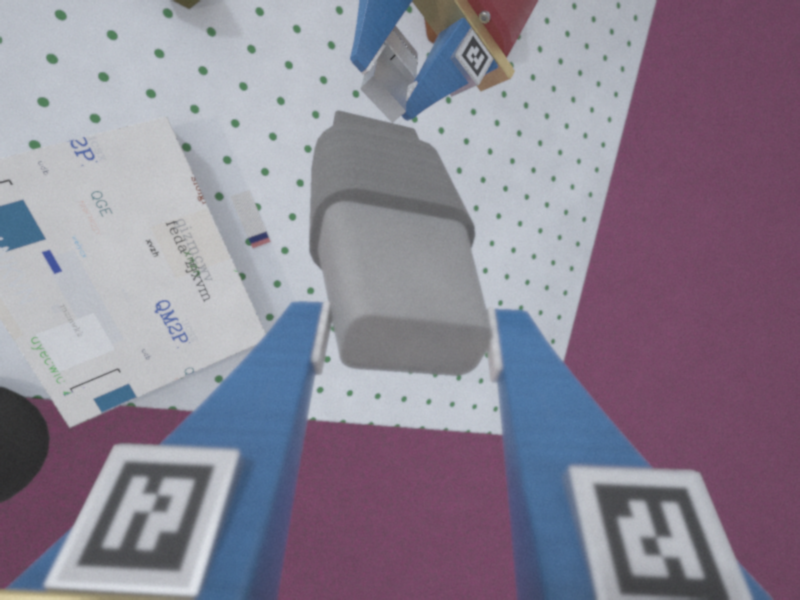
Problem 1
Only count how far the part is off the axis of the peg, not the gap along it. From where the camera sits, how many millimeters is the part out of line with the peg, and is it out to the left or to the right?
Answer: 2 mm, to the left
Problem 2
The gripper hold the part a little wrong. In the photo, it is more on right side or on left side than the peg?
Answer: Left side
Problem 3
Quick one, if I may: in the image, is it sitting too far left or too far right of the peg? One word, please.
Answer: left
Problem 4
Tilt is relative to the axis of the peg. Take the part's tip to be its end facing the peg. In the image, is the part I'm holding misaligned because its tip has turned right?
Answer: No
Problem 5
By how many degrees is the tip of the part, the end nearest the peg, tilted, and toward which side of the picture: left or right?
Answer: 9.1° to the left
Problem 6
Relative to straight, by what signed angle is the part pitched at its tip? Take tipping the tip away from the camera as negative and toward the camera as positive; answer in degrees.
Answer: -8.7°
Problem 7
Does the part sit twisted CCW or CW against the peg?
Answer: It sits twisted 31.0° CCW.
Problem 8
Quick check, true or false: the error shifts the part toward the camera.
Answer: False
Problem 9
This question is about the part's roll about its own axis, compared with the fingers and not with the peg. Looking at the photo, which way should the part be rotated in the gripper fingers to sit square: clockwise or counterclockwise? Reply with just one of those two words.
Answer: counterclockwise
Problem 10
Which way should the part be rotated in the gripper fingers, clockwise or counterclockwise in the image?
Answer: Counterclockwise
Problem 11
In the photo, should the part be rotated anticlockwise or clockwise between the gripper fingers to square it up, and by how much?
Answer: It should be rotated 14.9° anticlockwise between the fingers.
